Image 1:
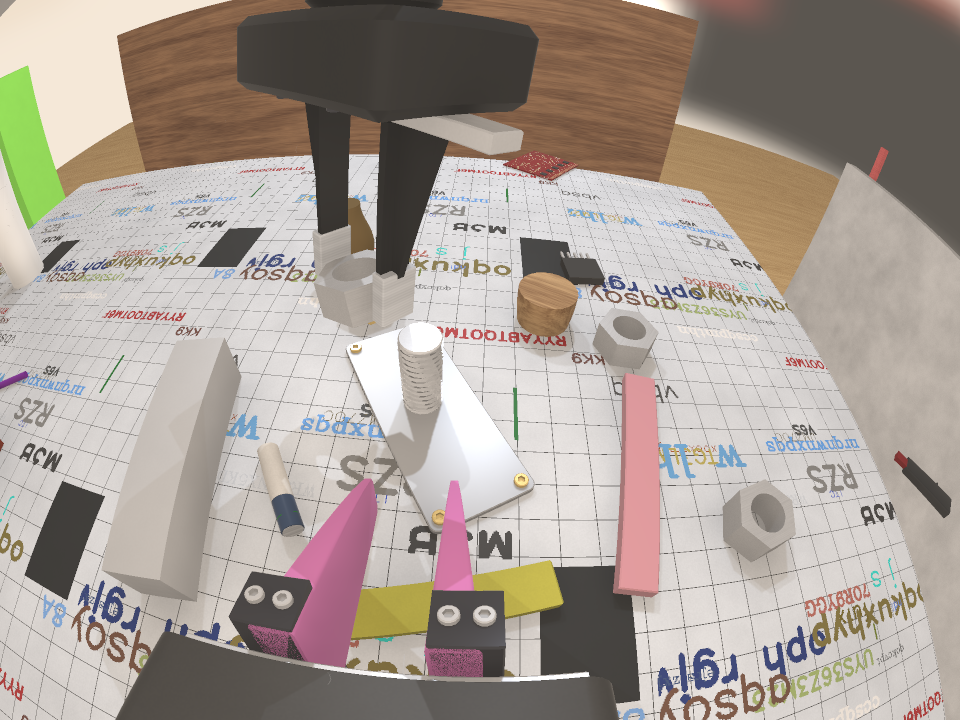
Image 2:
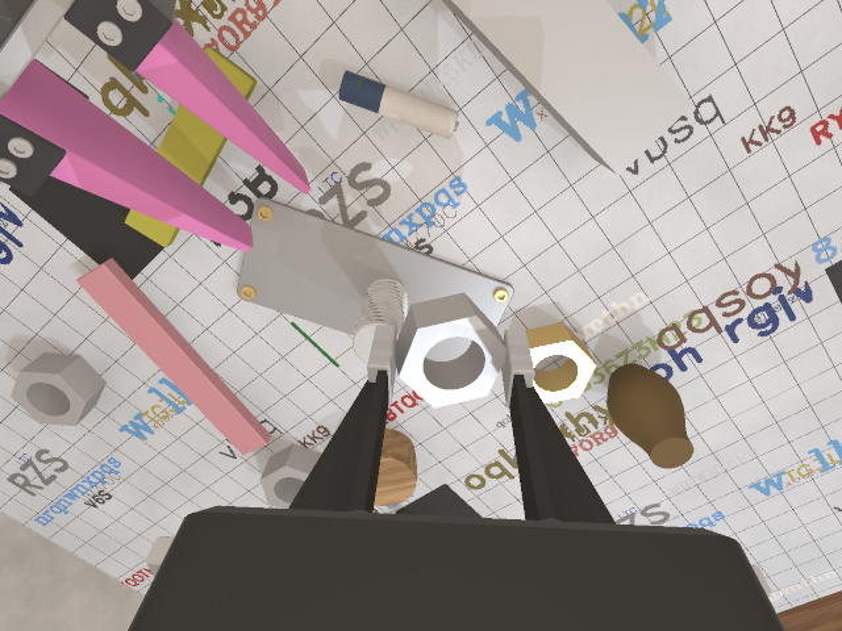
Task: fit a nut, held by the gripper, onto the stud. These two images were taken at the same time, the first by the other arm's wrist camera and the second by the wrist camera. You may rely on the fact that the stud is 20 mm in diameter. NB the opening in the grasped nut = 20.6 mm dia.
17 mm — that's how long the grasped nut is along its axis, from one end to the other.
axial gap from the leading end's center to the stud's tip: 9 mm
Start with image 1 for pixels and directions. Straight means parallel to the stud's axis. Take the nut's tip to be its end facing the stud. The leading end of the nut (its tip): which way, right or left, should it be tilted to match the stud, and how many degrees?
Left, 6°
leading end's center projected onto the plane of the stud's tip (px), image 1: [366, 319]
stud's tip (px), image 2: [377, 345]
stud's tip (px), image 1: [420, 336]
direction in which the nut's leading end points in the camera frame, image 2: [-0.14, -0.47, 0.87]
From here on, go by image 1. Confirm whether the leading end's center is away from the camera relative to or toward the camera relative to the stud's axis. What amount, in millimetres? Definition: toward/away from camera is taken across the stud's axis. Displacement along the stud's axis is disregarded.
15 mm away
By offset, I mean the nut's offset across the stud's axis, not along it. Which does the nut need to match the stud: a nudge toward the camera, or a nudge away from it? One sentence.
It needs a nudge toward the camera.
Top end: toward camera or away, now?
away
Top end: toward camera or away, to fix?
toward
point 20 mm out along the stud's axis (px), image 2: [371, 376]
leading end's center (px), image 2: [444, 337]
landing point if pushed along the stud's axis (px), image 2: [444, 325]
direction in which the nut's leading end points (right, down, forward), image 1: [0.06, 0.77, 0.63]
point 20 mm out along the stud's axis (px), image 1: [419, 299]
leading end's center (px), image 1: [364, 303]
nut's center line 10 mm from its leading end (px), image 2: [450, 352]
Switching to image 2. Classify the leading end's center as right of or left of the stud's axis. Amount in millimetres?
24 mm right
